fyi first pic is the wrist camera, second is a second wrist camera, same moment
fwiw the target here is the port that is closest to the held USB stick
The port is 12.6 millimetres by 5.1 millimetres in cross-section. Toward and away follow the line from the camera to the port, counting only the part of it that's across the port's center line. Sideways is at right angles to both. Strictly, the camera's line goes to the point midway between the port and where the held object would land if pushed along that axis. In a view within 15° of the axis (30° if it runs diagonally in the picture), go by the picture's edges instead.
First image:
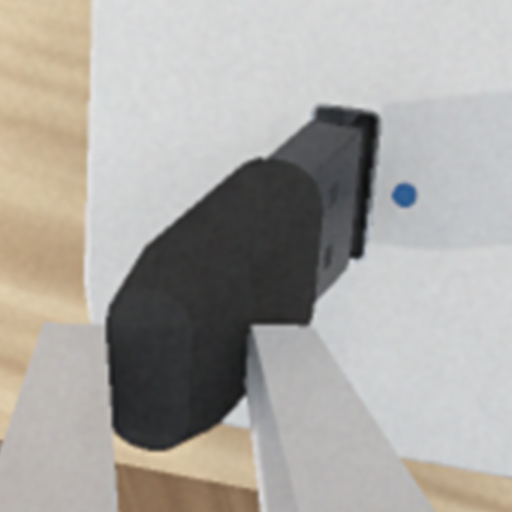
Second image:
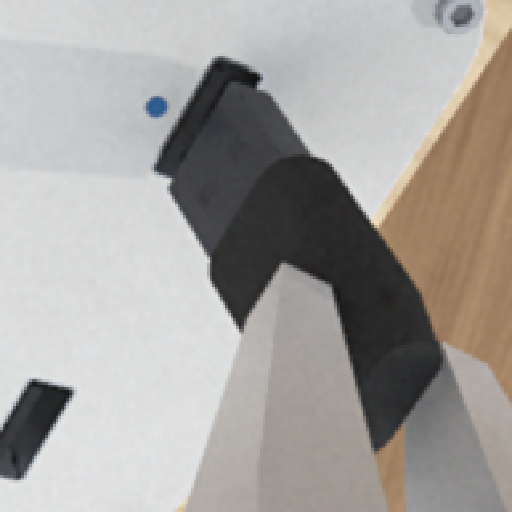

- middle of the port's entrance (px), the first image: (339, 184)
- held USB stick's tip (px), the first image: (328, 195)
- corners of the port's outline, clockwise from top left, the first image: (315, 106), (378, 115), (363, 260), (303, 251)
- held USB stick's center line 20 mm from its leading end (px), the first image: (232, 288)
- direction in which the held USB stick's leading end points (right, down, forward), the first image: [0.45, -0.41, 0.79]
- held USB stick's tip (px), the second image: (217, 140)
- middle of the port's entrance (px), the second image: (206, 123)
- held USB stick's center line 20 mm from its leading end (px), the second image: (306, 280)
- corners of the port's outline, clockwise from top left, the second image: (216, 57), (264, 74), (197, 186), (150, 171)
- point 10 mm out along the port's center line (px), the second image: (237, 185)
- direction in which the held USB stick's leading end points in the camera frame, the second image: [-0.38, -0.66, 0.65]
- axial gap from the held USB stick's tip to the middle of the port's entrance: 3 mm
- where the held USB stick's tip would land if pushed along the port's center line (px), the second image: (209, 124)
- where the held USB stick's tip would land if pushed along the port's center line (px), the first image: (336, 183)
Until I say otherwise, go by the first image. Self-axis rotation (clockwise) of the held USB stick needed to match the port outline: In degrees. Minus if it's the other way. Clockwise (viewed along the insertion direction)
0
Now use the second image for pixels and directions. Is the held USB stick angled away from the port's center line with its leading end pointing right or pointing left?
left
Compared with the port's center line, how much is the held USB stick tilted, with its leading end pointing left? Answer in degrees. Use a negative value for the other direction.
+4
